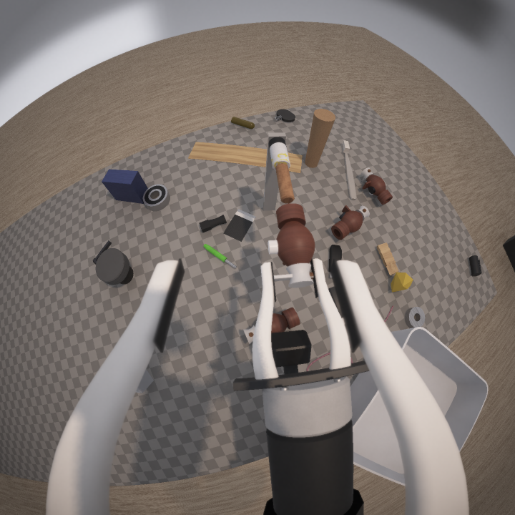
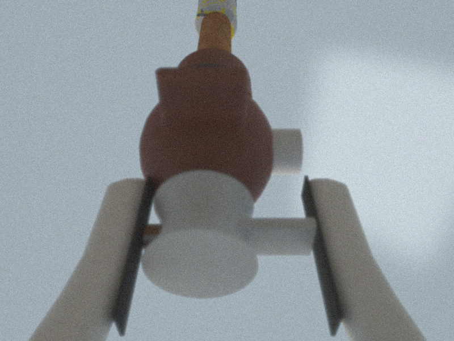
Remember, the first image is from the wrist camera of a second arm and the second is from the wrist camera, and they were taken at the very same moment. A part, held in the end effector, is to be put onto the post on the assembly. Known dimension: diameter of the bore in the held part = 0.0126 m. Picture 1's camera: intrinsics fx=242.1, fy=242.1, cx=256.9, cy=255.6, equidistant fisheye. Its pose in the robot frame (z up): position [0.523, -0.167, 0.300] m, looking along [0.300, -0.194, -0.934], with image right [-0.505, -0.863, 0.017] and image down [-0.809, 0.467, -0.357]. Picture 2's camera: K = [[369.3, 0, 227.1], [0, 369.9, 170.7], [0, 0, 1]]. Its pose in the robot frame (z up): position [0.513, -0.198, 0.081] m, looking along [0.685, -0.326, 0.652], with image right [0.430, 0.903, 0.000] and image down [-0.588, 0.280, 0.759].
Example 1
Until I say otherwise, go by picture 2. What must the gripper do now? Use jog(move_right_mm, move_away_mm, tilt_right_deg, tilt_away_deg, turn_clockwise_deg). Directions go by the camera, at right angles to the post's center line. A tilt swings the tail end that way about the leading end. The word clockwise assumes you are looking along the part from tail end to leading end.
jog(0.0, 0.0, 0, 0, 0)
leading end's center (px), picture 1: (289, 210)
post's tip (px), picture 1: (287, 200)
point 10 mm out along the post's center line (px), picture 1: (289, 210)
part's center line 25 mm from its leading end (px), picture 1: (294, 238)
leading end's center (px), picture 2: (212, 85)
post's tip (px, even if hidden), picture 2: (213, 70)
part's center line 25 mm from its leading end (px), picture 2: (208, 135)
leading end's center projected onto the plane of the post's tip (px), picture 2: (213, 70)
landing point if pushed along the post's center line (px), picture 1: (287, 200)
